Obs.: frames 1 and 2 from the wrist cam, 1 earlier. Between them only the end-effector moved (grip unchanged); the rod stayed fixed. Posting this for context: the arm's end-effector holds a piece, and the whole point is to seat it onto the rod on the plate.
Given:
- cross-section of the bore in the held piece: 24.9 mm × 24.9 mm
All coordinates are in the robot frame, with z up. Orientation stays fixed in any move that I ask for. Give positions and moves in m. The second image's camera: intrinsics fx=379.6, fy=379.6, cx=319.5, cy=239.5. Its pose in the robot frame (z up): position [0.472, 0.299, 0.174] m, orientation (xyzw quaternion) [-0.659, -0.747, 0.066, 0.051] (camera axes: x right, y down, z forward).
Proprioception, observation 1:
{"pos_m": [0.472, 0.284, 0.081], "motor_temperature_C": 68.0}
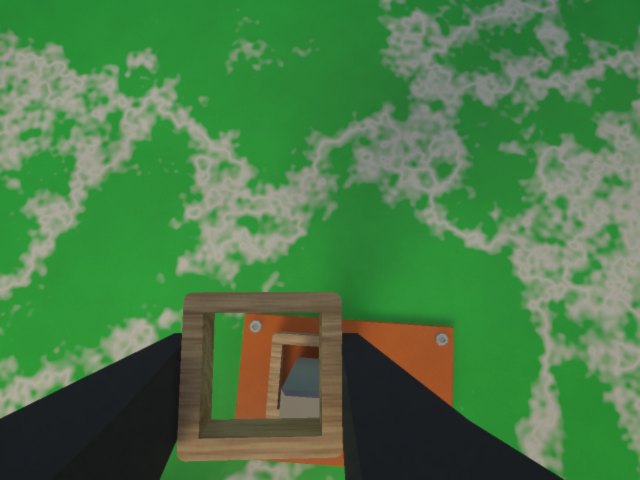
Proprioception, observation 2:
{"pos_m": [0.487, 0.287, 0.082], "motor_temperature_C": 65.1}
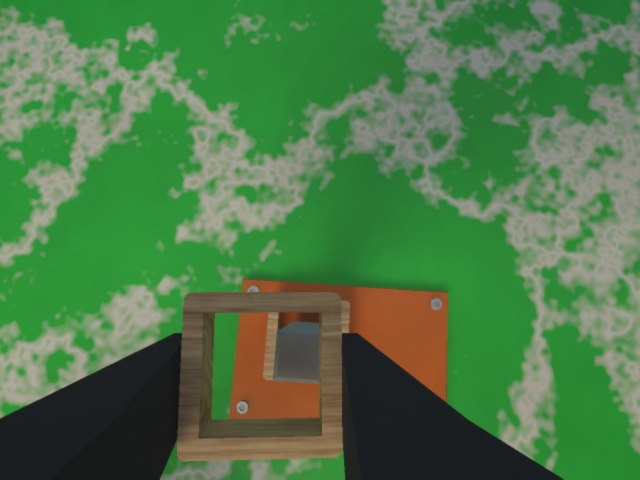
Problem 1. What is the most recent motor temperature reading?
65.1 C
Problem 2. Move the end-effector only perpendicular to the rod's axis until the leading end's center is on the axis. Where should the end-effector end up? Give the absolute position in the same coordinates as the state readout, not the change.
[0.487, 0.294, 0.082]
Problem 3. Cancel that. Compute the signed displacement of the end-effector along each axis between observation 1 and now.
[0.015, 0.003, 0.001]
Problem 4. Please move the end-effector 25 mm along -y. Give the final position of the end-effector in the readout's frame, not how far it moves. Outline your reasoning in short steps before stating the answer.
Now at [0.487, 0.287, 0.082]
Move by [0.000, -0.025, 0.000]
x: 0.487 + 0.000 = 0.487
y: 0.287 - 0.025 = 0.262
z: 0.082 + 0.000 = 0.082
Final answer: [0.487, 0.262, 0.082]
